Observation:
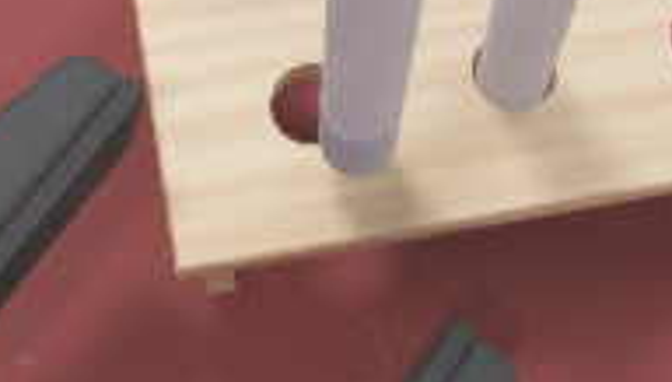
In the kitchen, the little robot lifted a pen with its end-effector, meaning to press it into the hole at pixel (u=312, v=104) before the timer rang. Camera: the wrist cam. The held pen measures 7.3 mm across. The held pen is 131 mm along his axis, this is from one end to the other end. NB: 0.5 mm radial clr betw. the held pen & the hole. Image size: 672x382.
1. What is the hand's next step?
Move the pen 4 mm left and 6 mm farther from the camera. Then push it straight in.
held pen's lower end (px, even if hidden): [357, 142]
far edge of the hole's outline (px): [312, 63]
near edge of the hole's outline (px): [311, 145]
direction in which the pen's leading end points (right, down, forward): [-0.04, 0.34, 0.94]
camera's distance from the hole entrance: 20.1 cm
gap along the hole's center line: 7 mm
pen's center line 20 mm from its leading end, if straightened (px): [360, 81]
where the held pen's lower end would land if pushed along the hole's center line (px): [356, 161]
